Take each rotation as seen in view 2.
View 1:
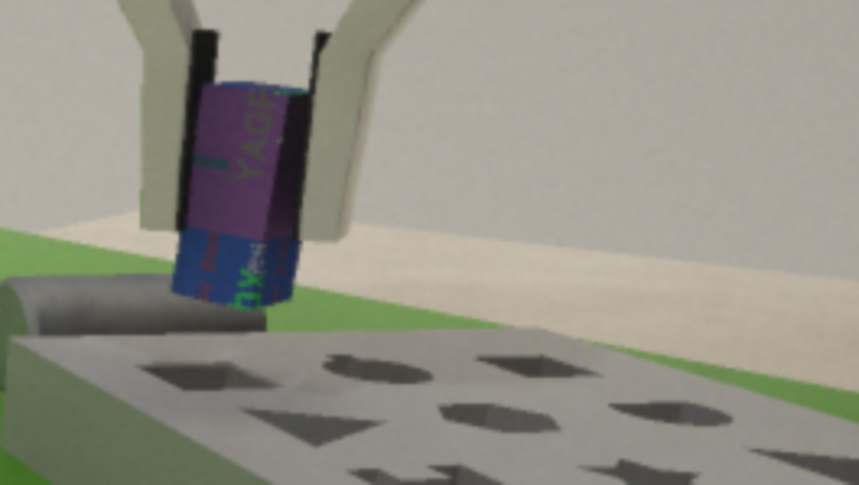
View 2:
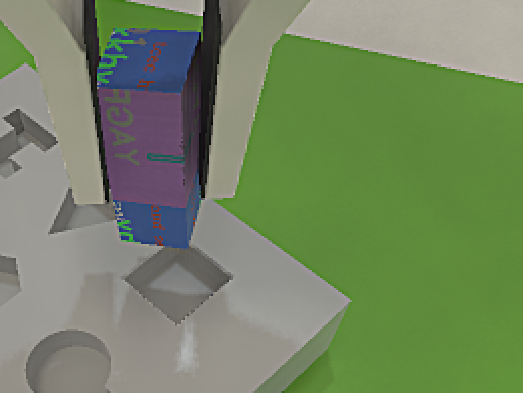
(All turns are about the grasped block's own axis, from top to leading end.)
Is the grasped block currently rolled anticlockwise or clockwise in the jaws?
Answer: Clockwise
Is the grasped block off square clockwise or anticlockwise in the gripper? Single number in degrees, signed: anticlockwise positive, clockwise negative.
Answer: -16
